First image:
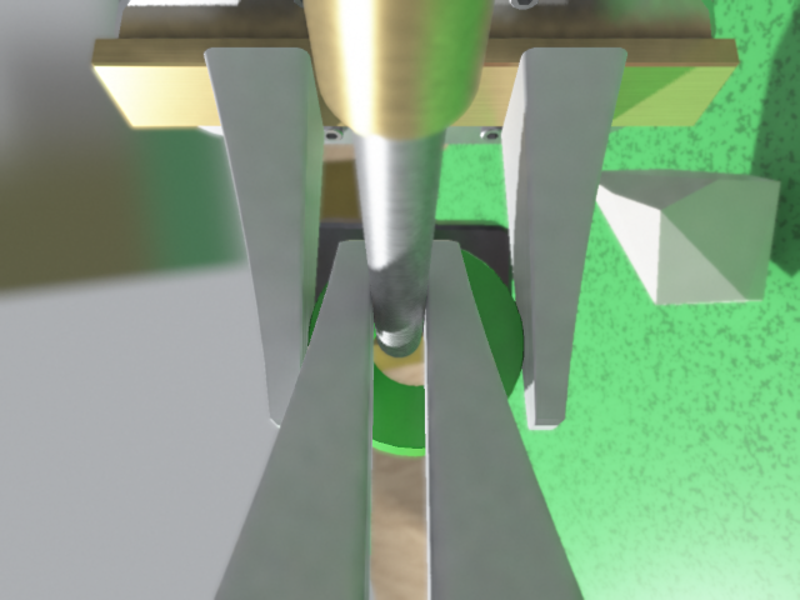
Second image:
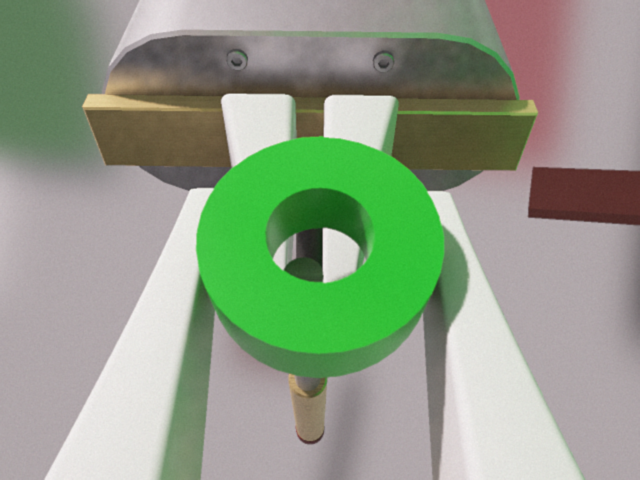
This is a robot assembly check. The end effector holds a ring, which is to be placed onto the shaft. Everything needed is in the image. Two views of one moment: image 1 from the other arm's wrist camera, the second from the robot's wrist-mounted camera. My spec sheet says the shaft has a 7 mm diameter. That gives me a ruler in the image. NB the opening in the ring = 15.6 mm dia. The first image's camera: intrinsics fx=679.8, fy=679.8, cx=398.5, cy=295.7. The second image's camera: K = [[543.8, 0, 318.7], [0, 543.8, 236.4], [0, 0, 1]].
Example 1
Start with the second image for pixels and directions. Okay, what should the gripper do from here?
It's lined up and straight, so guide it straight on.

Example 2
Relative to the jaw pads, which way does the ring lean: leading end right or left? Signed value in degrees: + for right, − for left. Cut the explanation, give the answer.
0
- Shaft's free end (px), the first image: (399, 336)
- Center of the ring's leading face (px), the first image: (416, 337)
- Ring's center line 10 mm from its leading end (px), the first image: (414, 353)
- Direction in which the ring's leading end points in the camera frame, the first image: [0.00, -0.33, -0.95]
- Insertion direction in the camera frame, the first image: [0.00, -0.33, -0.95]
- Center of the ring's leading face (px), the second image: (319, 269)
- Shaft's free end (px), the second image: (303, 275)
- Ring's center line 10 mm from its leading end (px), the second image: (319, 239)
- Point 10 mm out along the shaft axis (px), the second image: (301, 247)
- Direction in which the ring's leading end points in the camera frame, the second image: [-0.01, 0.49, 0.87]
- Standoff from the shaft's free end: 4.2 mm
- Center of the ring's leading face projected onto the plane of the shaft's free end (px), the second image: (319, 280)
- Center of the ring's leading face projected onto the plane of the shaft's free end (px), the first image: (416, 330)

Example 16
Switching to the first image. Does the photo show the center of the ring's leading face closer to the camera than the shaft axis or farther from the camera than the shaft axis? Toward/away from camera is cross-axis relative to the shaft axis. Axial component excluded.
Farther

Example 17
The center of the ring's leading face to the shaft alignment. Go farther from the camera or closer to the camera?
Closer
